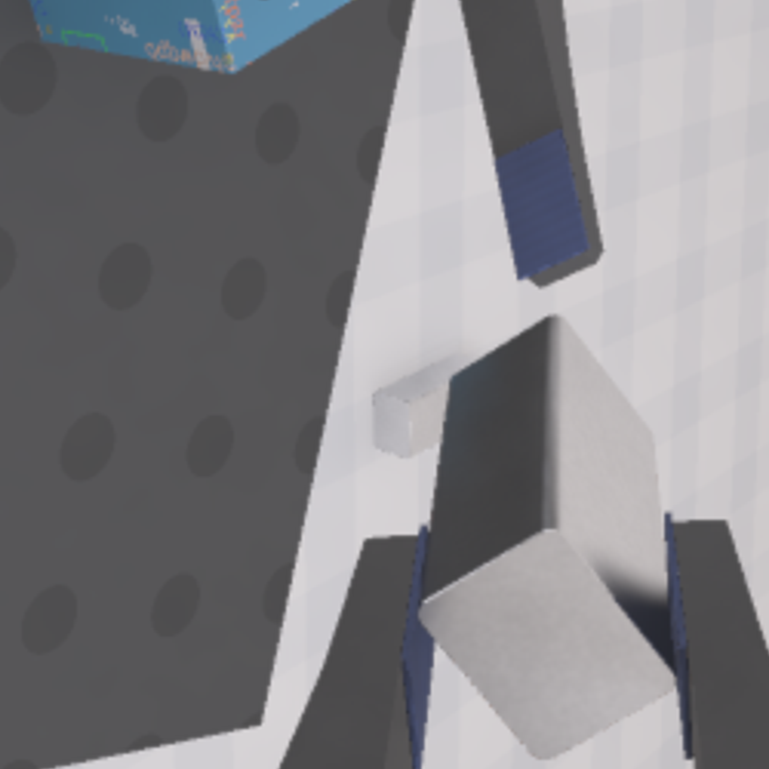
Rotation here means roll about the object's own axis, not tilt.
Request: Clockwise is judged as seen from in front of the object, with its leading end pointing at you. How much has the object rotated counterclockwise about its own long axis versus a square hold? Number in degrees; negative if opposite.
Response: -31

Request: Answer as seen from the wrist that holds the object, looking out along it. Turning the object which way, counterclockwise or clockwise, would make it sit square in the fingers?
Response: Clockwise
